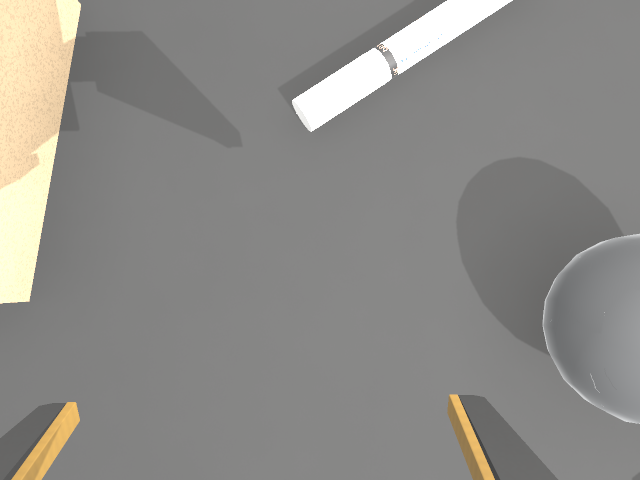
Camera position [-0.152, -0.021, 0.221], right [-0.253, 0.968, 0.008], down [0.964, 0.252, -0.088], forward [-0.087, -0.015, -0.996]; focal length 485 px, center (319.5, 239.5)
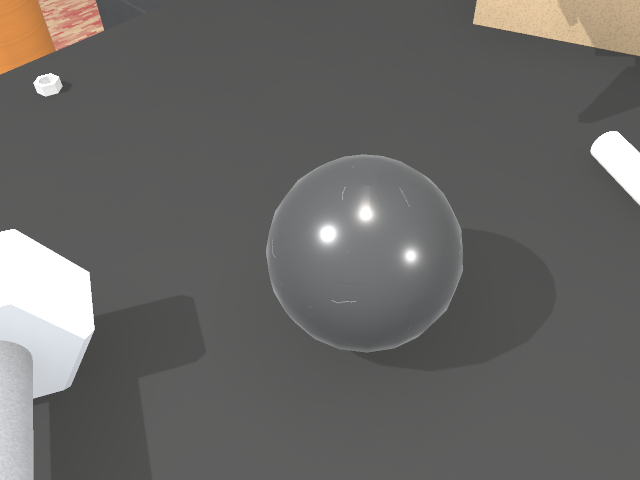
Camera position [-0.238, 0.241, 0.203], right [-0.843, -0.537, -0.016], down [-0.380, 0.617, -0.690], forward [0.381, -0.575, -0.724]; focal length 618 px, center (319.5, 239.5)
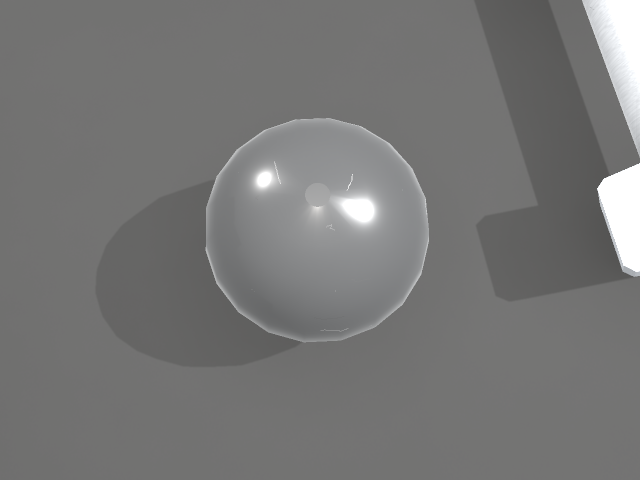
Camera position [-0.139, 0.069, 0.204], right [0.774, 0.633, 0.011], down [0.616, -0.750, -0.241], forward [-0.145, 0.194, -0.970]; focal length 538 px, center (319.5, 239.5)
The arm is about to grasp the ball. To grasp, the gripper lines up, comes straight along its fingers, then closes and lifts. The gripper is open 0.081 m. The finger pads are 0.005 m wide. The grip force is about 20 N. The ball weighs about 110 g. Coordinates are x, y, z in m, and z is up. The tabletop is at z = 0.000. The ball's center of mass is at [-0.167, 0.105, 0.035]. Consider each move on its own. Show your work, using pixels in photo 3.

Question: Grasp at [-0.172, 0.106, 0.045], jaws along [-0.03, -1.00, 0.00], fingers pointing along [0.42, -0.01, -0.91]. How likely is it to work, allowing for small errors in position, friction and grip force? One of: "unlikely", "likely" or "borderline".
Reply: Open fingertips: [218, 308] and [391, 118]
Their height above the table: 0.045 m
Way in: clear.
The fingers overlap it by 0.025 m from their tips.
Width at the pads: 0.067 m
Once gripped, the pads press on it about 15° from head-on.
Weight: about 110 g
Center of mass: [316, 230]
The pads can hold that.
Answer: likely

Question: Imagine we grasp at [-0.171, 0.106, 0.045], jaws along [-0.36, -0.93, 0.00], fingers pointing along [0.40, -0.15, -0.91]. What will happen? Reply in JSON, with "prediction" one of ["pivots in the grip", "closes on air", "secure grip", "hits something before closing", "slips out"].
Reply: Open fingertips: [190, 276] and [418, 151]
Their height above the table: 0.045 m
Way in: clear.
The fingers overlap it by 0.026 m from their tips.
Width at the pads: 0.067 m
Once gripped, the pads press on it about 15° from head-on.
Weight: about 110 g
Center of mass: [316, 230]
The pads can hold that.
Answer: {"prediction": "secure grip"}
